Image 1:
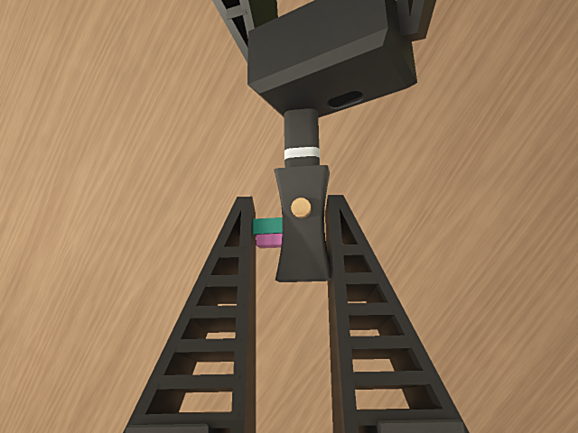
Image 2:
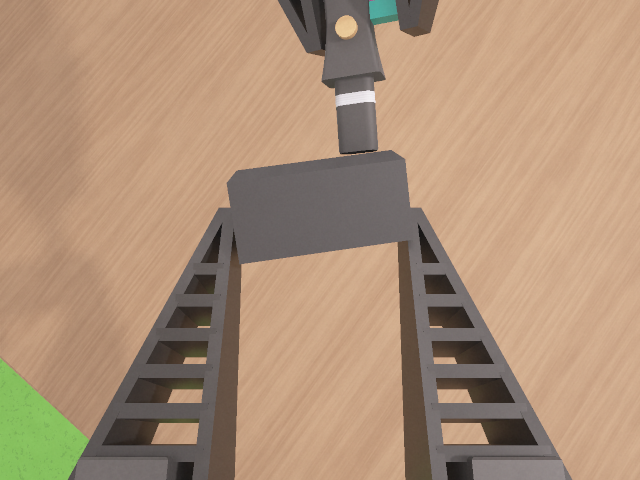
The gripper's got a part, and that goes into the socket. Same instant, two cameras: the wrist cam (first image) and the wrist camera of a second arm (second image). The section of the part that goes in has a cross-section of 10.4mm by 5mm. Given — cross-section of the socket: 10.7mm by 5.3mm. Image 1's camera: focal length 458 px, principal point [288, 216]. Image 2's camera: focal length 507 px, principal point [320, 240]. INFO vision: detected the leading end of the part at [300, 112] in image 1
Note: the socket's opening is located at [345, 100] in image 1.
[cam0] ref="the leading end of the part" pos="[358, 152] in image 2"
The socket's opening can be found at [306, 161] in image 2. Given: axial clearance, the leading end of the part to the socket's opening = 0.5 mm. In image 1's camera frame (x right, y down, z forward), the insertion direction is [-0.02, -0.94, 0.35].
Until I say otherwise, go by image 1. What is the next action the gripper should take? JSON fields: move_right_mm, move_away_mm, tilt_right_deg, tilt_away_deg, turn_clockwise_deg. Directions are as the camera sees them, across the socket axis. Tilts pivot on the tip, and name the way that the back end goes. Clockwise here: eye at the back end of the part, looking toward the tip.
{"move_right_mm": 13.4, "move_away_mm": -4.1, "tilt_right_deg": 1, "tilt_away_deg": -8, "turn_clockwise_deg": -21}

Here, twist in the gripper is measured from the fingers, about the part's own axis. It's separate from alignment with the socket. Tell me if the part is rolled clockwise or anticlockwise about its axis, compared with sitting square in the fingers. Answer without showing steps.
anticlockwise
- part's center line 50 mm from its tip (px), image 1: [305, 278]
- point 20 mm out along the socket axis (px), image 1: [349, 161]
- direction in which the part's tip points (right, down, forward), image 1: [-0.02, -0.97, 0.23]
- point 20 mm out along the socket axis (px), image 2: [296, 83]
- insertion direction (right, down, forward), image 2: [0.13, 0.98, 0.15]
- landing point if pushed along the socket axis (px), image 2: [358, 154]
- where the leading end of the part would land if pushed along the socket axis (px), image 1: [300, 111]
